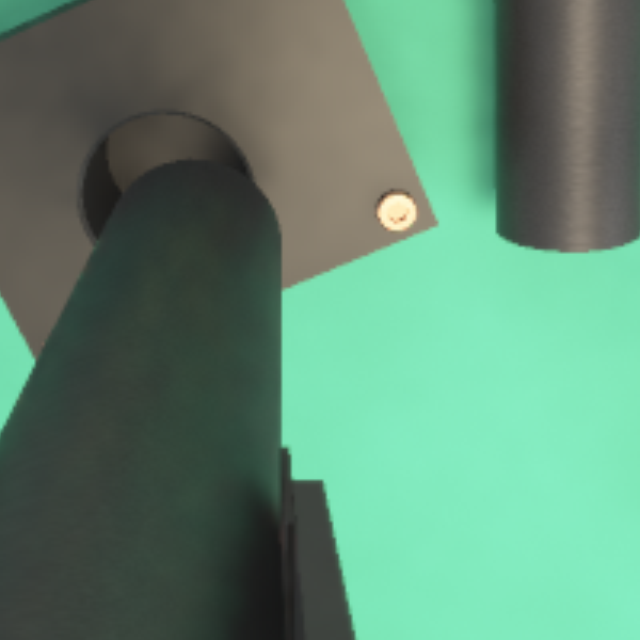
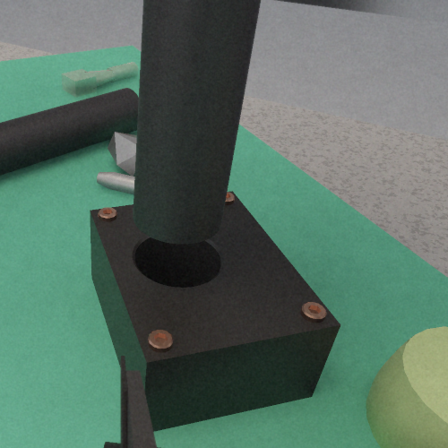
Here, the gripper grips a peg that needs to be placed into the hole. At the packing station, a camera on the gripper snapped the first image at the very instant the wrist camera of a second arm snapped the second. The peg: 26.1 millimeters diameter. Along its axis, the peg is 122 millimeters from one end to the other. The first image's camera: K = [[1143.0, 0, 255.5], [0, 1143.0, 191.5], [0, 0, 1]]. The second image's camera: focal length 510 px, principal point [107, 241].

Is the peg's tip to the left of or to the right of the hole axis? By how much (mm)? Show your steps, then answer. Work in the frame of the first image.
Tip at [194, 244], hole at [166, 198]
Gap along the axis ≈ 19.3 mm
Pushed straight in, it lands at [201, 207]
Its miss has a component of 35.5 px to the right
Scale that way ≈ 6.07 px/mm
Offset = 35.5 / 6.07 = 5.8 mm
=> right, 5.8 mm
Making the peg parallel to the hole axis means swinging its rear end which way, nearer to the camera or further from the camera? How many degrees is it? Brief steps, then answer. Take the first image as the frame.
Tip at [194, 244]
50 mm back along its center line: [160, 388]
If it were straight, that would be at [167, 392]
The difference has a component of 2.3 px nearer to the camera
At about 8.54 px/mm, that's 2.3 / 8.54 = 0.3 mm
Its rear end leans asin(0.3 / 50) = 0° that way
=> 0°
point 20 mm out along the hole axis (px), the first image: [155, 236]
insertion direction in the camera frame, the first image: [0.01, -0.27, 0.96]
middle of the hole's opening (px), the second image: [177, 256]
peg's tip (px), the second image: [176, 217]
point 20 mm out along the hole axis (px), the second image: [183, 205]
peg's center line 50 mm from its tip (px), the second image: [196, 43]
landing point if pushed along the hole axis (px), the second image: [171, 266]
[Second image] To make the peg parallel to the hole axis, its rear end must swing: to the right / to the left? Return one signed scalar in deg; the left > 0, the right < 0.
1
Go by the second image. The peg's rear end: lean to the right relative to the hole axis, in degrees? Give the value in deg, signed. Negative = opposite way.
1
